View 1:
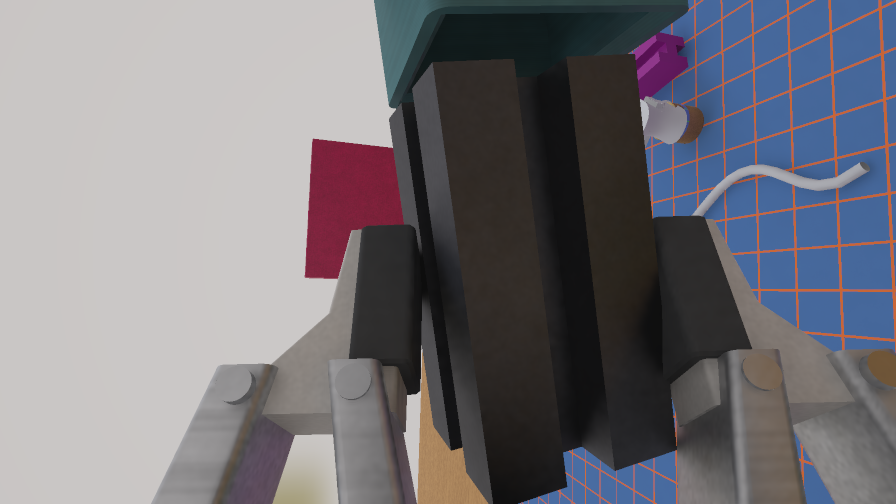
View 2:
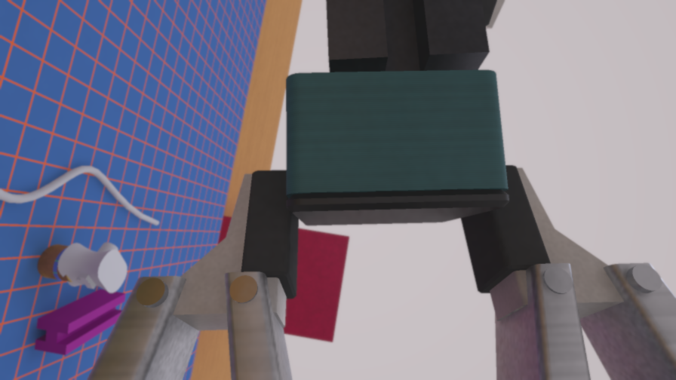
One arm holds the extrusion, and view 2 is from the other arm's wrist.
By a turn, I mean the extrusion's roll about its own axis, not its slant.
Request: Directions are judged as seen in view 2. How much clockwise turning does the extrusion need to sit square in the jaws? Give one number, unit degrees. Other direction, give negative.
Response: +19
